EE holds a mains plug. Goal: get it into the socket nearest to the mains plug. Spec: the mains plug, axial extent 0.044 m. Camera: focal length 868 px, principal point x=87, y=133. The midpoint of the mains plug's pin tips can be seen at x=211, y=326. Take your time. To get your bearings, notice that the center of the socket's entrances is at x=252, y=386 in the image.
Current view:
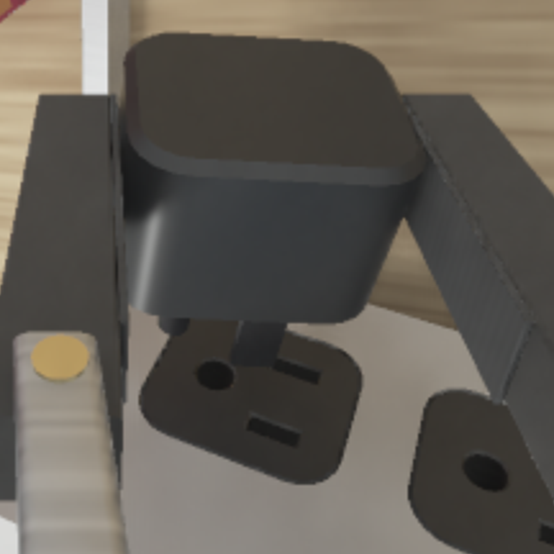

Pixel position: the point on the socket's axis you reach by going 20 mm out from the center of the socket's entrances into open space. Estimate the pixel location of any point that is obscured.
x=266, y=290

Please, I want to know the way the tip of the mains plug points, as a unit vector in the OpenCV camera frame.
[-0.07, 0.77, 0.64]

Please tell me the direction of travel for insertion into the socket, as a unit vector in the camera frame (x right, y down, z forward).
[0.00, 0.83, 0.55]

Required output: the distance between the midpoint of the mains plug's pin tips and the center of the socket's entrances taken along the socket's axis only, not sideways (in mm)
9.1 mm

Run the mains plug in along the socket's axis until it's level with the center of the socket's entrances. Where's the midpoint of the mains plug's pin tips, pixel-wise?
x=206, y=367

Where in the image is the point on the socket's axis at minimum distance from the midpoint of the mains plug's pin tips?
x=258, y=345

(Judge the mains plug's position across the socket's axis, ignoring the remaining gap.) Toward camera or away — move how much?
2.1 mm toward the camera.

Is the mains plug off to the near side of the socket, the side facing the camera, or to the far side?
far

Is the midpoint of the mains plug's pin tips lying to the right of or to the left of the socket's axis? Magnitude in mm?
Left, 7.2 mm

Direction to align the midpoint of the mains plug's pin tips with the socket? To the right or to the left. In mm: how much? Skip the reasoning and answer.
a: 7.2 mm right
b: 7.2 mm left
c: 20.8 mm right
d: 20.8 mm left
a

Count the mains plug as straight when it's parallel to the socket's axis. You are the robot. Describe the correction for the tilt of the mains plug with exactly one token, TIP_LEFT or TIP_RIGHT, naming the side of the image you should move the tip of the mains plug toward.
TIP_RIGHT

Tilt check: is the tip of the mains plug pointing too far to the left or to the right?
left

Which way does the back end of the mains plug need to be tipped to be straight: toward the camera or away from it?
The back end needs to be tipped away from the camera.

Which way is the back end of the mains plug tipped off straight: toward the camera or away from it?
The back end is tipped toward the camera.

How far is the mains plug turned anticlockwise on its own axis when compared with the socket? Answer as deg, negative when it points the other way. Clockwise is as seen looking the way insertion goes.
26

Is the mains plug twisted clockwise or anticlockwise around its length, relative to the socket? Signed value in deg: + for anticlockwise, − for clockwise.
26
